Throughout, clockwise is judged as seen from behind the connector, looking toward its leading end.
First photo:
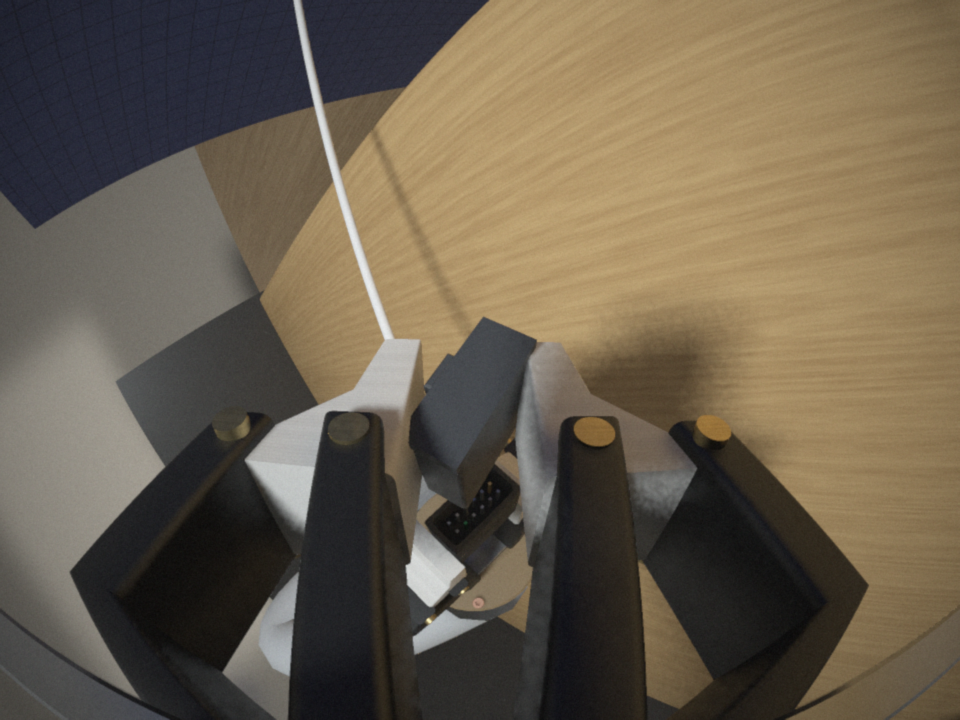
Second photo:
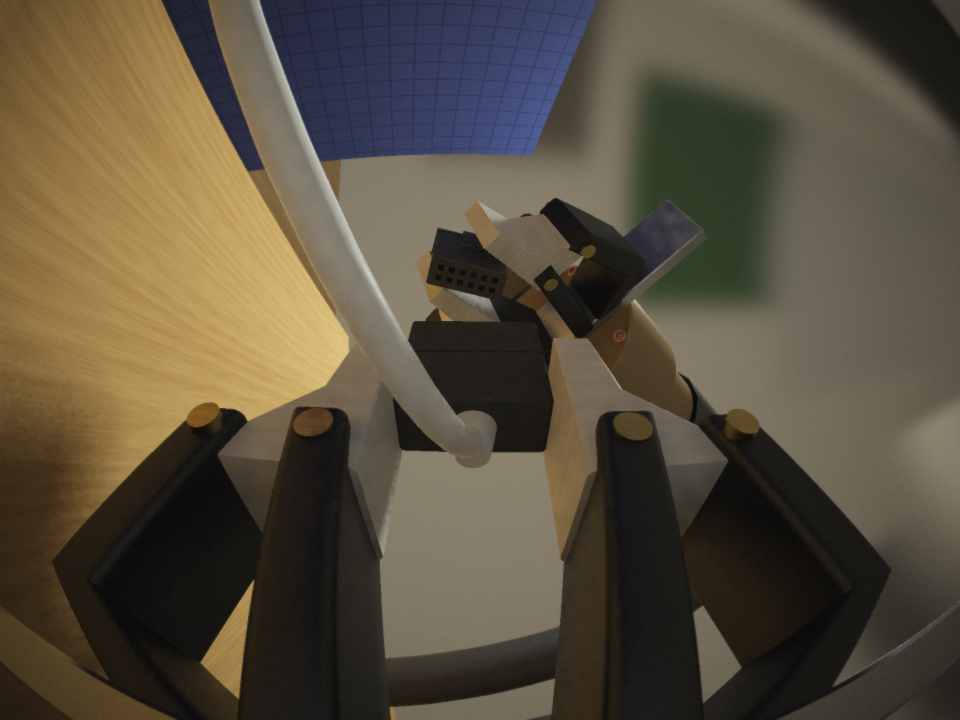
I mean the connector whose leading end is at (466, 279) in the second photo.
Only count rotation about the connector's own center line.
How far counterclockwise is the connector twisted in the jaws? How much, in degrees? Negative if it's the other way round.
-29
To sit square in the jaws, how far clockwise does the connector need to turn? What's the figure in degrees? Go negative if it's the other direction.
-29
